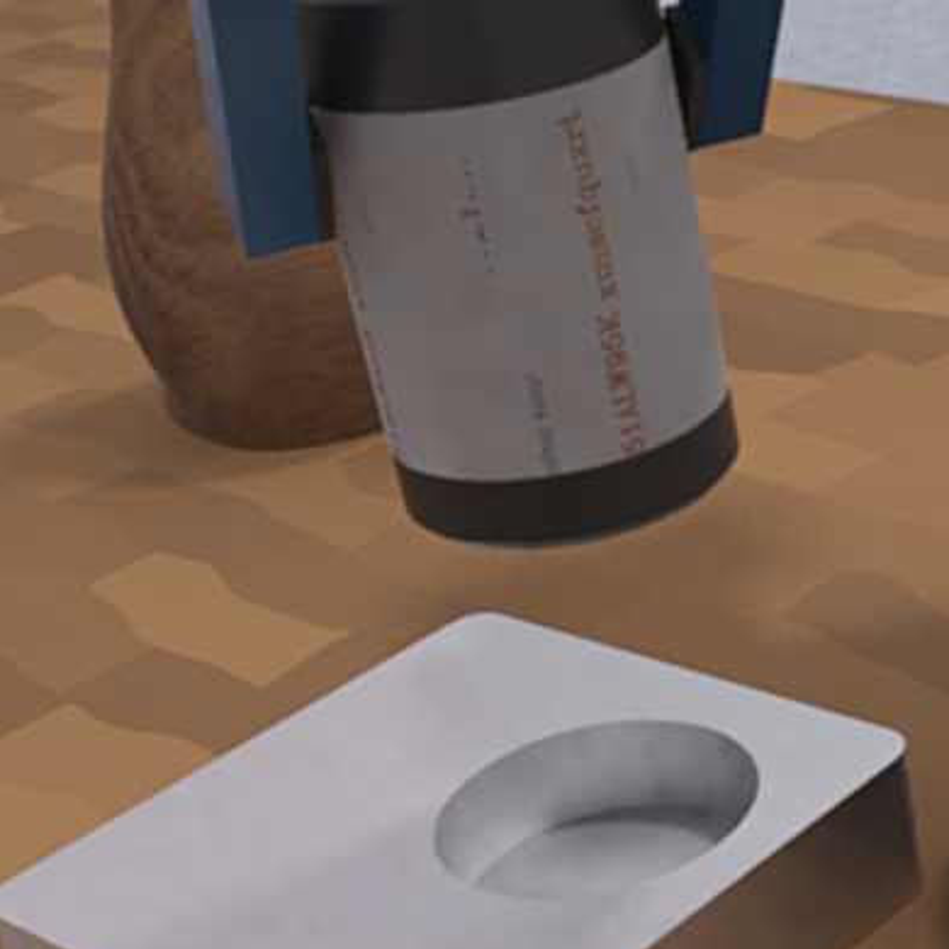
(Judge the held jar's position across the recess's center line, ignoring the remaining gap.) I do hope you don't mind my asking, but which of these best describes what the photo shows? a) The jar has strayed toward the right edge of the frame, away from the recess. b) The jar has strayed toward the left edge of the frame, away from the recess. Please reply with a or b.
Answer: a
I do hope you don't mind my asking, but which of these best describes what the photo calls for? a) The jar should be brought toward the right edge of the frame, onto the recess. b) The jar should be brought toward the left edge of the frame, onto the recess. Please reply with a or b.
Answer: b
